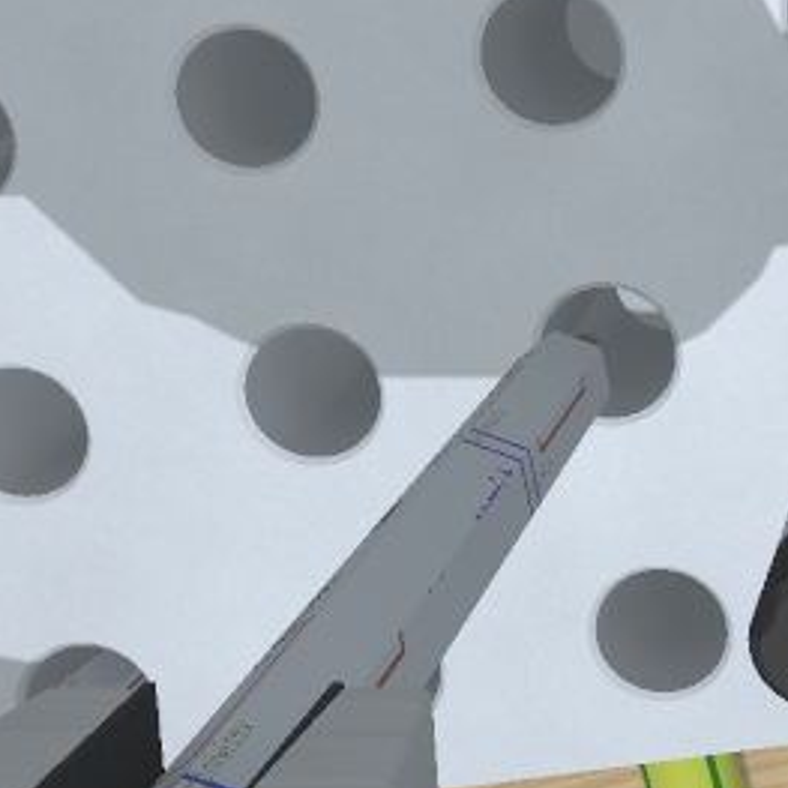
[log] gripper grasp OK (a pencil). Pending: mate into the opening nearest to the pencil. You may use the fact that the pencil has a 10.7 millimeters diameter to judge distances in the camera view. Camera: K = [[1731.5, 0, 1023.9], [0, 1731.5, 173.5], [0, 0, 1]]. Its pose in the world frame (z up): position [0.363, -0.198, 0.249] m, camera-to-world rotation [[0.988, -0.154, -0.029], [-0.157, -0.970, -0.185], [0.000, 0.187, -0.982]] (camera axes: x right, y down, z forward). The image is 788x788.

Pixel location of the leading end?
x=592, y=338
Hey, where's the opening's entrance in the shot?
x=606, y=354
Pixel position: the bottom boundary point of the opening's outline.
x=609, y=420
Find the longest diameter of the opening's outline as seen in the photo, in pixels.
138 px
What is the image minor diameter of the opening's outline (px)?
129 px
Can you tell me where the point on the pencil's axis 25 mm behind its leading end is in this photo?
x=542, y=406
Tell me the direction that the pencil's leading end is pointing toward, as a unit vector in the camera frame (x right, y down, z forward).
[-0.04, -0.19, 0.98]
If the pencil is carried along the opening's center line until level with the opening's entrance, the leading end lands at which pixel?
x=604, y=325
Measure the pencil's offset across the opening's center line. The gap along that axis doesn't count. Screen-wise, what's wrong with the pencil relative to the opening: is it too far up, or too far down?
It's too far up on the screen.
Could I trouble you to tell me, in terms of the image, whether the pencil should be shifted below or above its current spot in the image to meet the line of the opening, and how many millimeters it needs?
Below, 3.8 mm
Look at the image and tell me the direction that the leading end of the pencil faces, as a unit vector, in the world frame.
[-0.04, 0.01, -1.00]
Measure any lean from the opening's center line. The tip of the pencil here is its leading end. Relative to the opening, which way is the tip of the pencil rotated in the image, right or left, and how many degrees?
Left, 2 degrees
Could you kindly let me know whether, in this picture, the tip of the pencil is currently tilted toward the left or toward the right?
The tip is tilted toward the left.
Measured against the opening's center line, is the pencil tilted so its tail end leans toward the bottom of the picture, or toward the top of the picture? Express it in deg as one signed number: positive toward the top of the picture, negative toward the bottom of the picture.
0
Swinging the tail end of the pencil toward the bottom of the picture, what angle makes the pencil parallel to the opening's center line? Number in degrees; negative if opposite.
0
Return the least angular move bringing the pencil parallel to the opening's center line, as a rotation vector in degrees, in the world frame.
[0, -2, 0]
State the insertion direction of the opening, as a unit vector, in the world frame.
[0.00, 0.00, -1.00]
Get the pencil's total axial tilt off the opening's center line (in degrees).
2°
